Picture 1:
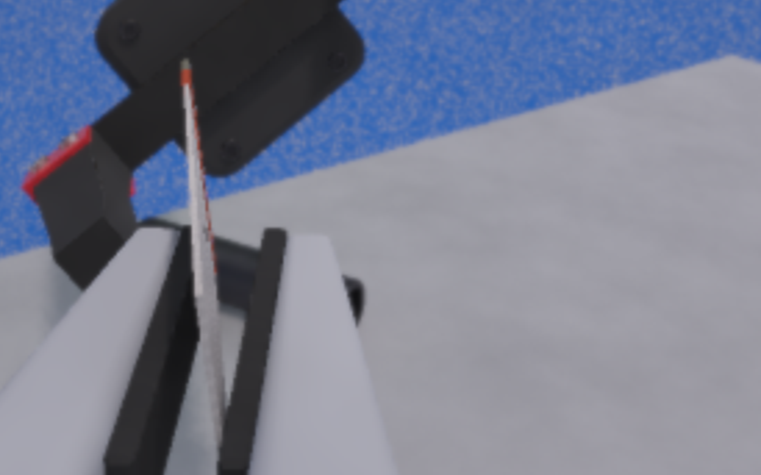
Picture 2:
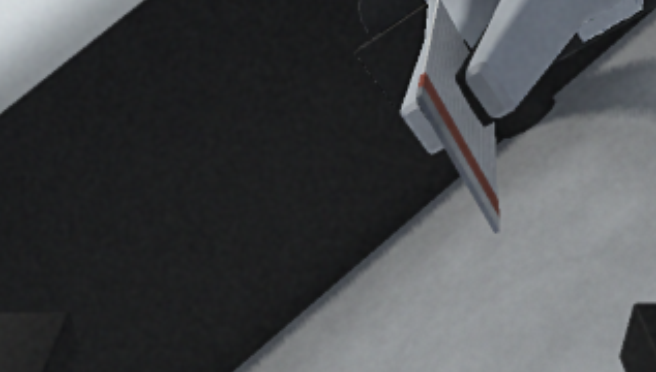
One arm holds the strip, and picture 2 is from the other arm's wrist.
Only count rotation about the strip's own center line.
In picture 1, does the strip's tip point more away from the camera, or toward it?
away
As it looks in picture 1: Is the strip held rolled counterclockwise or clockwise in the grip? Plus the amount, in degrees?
counterclockwise, 8°
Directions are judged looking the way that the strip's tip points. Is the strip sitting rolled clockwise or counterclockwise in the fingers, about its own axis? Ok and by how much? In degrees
counterclockwise, 8°
